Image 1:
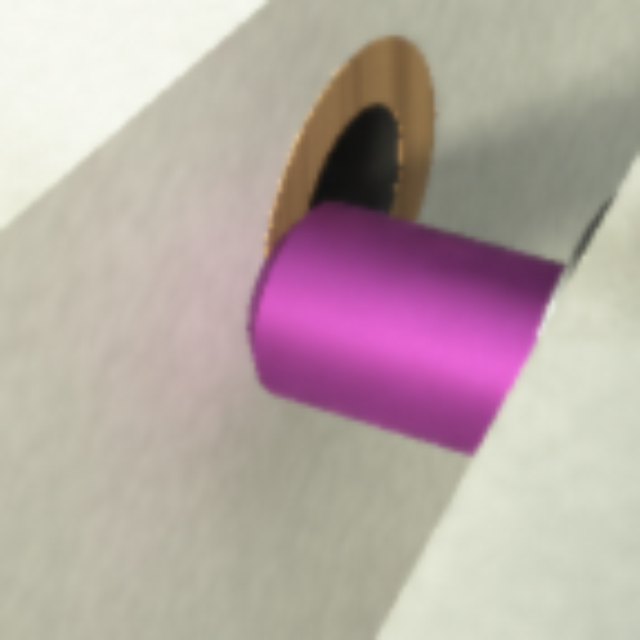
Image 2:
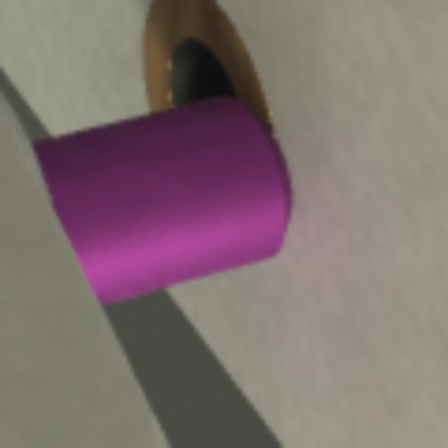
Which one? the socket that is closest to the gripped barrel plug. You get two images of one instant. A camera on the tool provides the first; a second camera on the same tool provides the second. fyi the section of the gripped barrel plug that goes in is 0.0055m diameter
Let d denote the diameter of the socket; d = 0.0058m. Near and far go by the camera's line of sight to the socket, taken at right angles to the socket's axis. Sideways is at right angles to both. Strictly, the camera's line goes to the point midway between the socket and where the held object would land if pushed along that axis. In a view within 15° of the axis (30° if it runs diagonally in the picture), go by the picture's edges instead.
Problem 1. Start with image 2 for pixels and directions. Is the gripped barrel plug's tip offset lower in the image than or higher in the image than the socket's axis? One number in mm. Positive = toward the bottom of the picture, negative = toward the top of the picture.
2
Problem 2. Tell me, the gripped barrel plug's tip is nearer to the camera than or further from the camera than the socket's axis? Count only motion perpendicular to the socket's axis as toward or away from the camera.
nearer
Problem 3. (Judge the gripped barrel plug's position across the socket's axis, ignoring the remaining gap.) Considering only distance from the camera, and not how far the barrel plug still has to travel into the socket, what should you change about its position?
Move it farther from the camera
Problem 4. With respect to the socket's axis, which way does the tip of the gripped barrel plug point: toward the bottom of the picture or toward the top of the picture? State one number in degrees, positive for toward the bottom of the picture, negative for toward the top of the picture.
0
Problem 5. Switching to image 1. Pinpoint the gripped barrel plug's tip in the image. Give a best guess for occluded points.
(284, 289)
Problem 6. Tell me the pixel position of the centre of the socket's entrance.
(352, 197)
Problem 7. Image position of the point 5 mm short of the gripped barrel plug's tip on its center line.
(424, 330)
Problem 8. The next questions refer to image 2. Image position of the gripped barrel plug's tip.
(263, 171)
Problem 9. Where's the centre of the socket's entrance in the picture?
(208, 116)
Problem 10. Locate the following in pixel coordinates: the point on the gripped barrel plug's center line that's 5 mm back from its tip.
(145, 201)
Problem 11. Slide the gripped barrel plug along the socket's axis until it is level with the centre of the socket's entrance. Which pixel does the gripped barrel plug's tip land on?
(266, 170)
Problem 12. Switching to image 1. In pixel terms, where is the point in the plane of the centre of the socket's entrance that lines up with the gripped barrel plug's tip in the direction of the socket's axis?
(280, 288)
